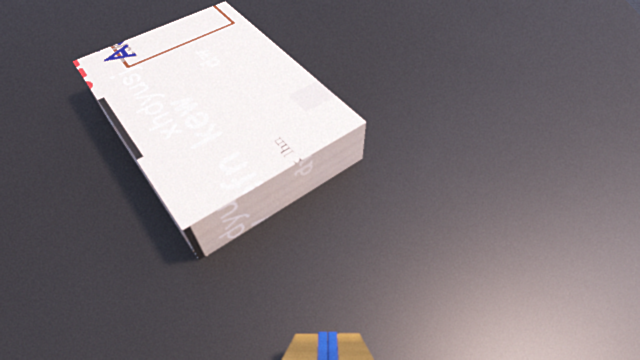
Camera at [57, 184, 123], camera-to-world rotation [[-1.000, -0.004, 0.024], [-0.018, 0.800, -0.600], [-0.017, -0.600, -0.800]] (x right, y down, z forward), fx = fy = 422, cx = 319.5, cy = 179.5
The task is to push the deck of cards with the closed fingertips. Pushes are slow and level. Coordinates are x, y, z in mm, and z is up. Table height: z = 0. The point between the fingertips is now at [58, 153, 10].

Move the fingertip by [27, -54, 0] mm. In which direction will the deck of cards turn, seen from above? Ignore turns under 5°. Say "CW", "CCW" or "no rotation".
no rotation

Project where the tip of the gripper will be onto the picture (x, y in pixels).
[248, 177]

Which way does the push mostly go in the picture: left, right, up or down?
up

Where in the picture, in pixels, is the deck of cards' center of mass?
[214, 108]

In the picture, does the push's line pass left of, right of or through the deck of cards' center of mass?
Through it

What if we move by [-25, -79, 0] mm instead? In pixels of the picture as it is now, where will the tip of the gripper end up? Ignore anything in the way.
[396, 125]
